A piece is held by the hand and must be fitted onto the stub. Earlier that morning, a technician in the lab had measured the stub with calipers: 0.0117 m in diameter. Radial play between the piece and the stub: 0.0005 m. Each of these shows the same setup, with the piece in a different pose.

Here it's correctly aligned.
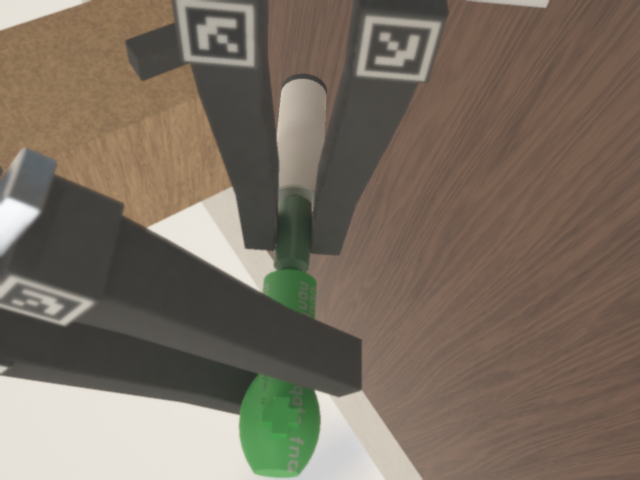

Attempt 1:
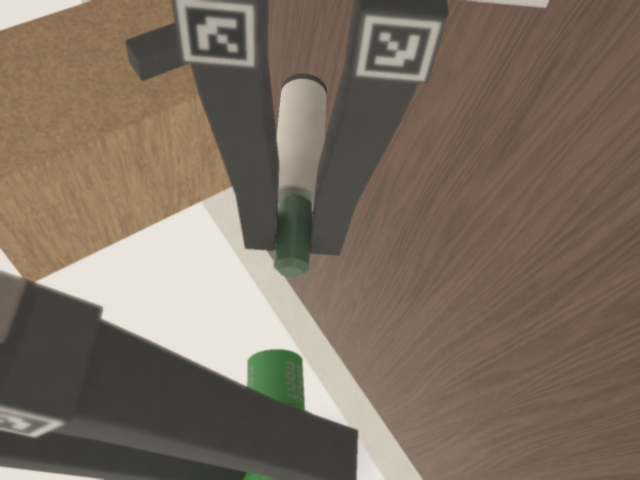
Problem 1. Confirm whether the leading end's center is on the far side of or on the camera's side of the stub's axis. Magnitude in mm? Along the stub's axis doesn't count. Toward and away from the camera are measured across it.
far side, 5 mm
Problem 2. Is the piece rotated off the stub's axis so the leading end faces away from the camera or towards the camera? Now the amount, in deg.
away, 5°
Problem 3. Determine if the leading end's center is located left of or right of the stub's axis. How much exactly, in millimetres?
left, 3 mm
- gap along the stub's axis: 28 mm

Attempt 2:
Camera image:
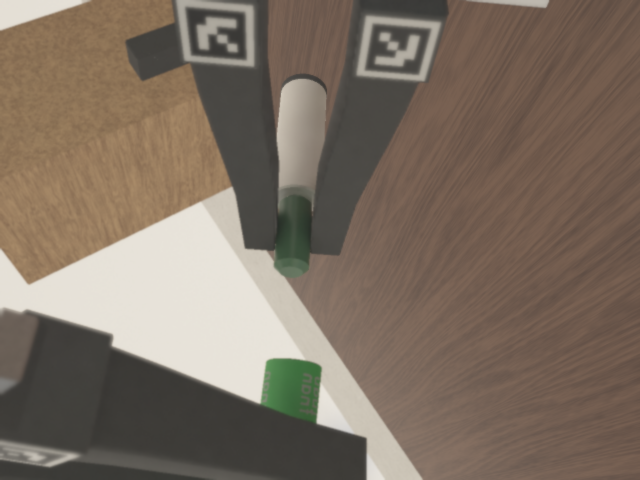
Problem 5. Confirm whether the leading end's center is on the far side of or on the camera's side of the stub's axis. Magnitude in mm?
far side, 2 mm
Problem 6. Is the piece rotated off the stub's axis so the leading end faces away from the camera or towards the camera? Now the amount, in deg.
towards, 8°
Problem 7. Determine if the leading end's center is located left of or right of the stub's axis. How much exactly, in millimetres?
right, 3 mm
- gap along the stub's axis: 30 mm

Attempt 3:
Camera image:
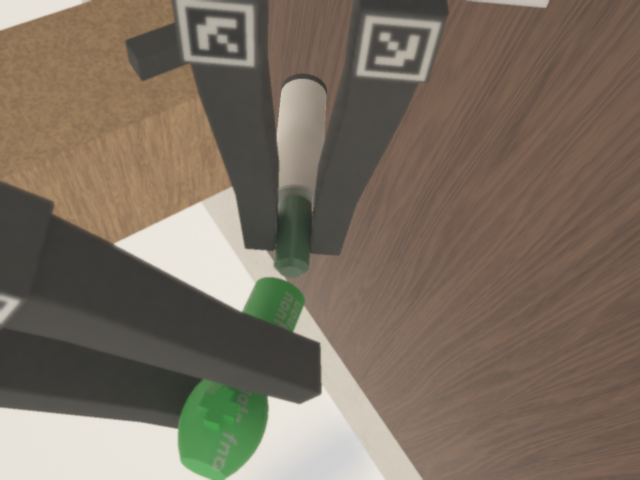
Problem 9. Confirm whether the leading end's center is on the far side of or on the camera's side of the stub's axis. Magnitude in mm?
far side, 1 mm
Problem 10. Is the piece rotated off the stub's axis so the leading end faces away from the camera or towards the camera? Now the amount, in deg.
away, 8°
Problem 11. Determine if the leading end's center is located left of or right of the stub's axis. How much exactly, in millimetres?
left, 3 mm
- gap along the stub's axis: 7 mm

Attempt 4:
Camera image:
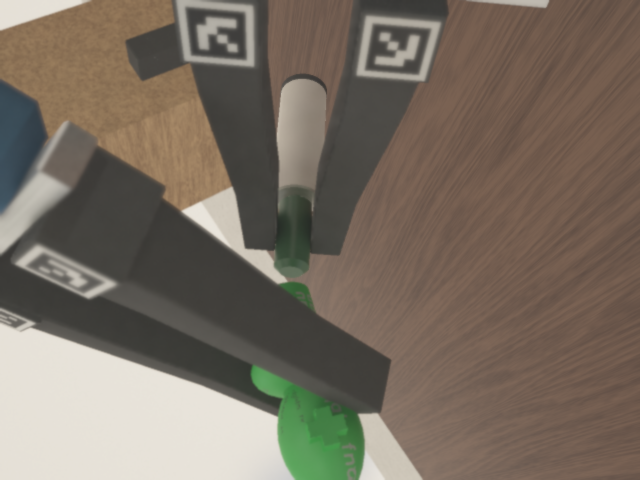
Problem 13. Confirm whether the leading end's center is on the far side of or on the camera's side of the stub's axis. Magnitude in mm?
camera's side, 3 mm
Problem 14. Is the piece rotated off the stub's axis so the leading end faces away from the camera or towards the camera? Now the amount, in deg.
away, 4°
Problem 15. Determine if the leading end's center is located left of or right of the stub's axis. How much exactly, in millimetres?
left, 2 mm
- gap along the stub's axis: 10 mm

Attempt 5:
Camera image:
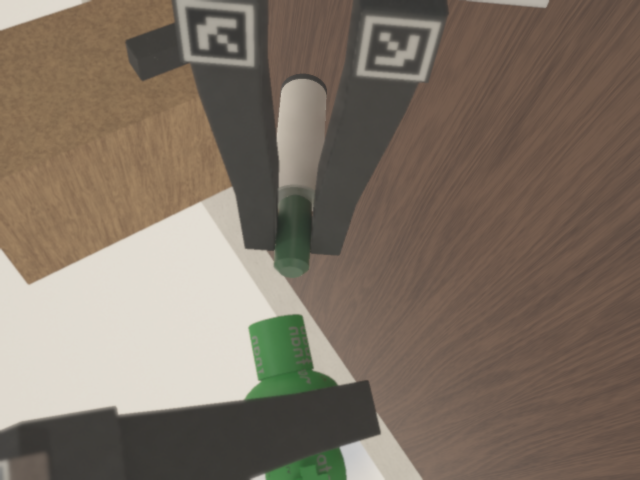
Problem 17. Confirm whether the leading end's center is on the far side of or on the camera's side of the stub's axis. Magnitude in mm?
camera's side, 2 mm
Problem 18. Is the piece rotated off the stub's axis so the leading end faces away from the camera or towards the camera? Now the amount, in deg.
towards, 14°
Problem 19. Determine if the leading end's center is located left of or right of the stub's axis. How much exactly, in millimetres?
left, 4 mm
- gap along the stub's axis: 18 mm

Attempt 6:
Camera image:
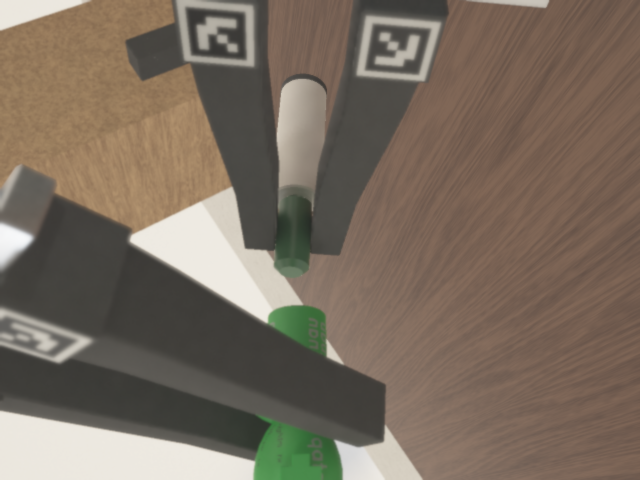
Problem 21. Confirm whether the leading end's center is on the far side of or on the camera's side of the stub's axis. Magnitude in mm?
camera's side, 9 mm
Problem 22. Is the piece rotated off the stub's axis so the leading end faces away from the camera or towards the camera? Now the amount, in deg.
towards, 1°
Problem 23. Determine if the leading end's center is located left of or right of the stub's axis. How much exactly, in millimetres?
right, 3 mm
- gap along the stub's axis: 19 mm

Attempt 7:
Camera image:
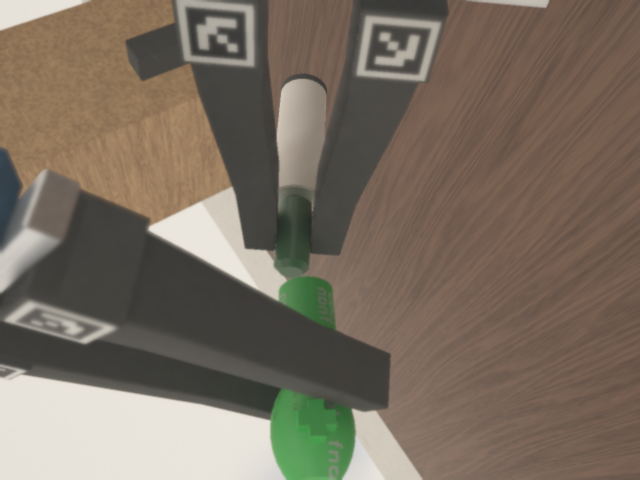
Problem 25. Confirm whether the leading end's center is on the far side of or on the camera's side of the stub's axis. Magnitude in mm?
camera's side, 2 mm
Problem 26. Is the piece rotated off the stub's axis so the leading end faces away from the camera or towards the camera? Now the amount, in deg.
away, 6°
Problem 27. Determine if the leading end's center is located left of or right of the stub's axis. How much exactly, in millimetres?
right, 5 mm
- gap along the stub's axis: 7 mm
